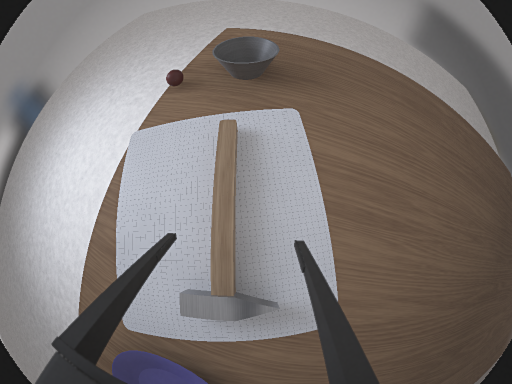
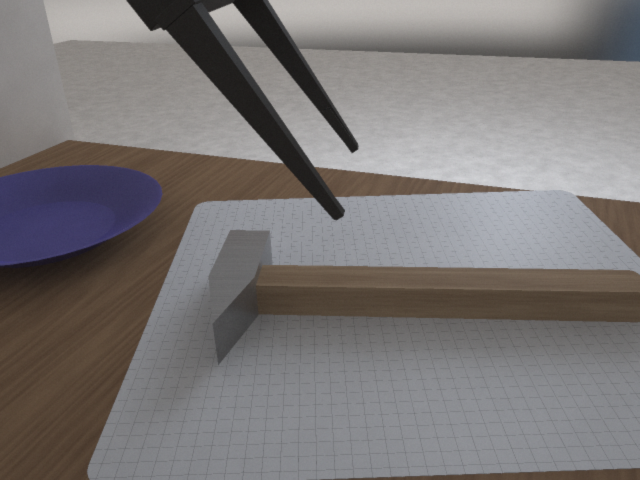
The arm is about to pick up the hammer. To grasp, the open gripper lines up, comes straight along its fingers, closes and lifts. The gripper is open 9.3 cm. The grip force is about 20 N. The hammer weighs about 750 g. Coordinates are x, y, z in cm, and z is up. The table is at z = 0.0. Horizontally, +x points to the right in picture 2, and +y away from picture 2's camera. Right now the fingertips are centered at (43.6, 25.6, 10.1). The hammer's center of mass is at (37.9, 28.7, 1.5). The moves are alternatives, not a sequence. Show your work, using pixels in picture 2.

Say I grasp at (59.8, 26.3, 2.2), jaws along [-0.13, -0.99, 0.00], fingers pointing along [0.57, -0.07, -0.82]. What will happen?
Open fingertips: (628, 328) and (583, 249)
Their height above the table: 2.2 cm
Way in: clear.
The fingers overlap it by 0.3 cm from their tips.
Width at the pads: 2.7 cm
Once gripped, the pads press on it head-on.
Weight: about 750 g
Center of mass: (263, 282)
That's more twist than the pads can resist.
Answer: It swings in the fingers, since they grip too far from its center of mass.

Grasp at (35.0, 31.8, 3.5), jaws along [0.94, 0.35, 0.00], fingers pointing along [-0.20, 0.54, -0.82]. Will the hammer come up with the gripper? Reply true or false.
Open fingertips: (159, 248) and (287, 224)
Their height above the table: 3.5 cm
Way in: clear.
Between the pads: nothing. They close 0.4 cm short of it.
Answer: false
